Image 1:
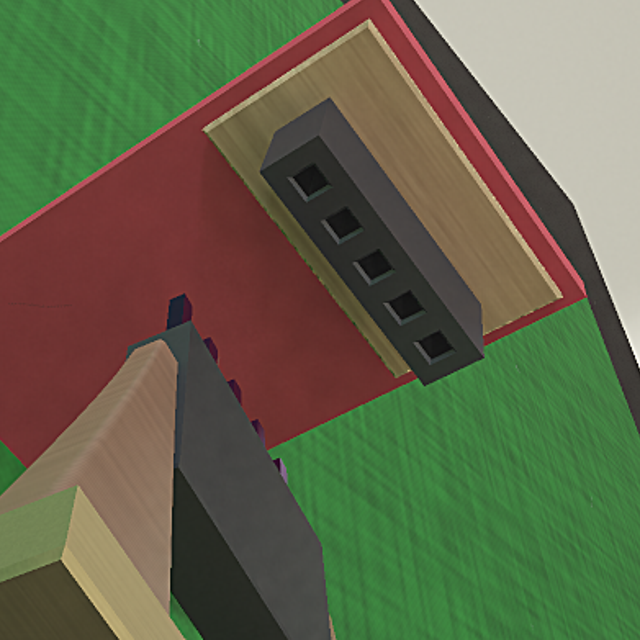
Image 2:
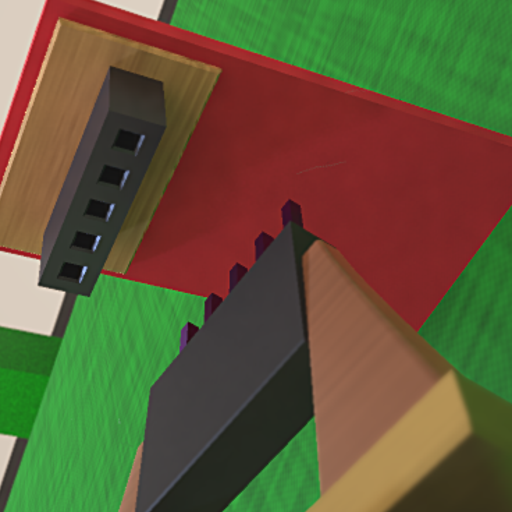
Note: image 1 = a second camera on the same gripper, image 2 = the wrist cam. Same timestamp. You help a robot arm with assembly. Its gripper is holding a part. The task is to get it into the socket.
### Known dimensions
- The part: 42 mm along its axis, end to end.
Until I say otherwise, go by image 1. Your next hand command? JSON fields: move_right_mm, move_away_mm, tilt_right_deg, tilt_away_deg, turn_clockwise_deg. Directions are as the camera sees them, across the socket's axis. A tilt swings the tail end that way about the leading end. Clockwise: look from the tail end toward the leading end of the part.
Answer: {"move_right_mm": 16.4, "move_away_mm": -20.1, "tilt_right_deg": -10, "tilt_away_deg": 3, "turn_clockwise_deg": -12}
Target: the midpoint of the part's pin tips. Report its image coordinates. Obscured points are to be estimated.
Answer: (230,387)
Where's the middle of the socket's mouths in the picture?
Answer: (374,267)
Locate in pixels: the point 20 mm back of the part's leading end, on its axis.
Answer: (229,479)
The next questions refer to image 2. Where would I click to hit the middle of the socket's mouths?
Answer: (98,210)
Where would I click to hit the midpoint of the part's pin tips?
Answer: (238,270)
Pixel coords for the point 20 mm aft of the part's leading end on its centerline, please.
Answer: (239,345)
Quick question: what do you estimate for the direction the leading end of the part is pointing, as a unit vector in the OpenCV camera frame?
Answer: [0.00, -0.42, 0.91]
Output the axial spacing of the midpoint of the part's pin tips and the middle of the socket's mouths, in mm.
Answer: 9.2
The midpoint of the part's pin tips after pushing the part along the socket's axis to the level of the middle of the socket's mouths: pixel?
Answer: (232,235)
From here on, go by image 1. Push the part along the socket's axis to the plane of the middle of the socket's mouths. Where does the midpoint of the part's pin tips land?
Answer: (241,352)
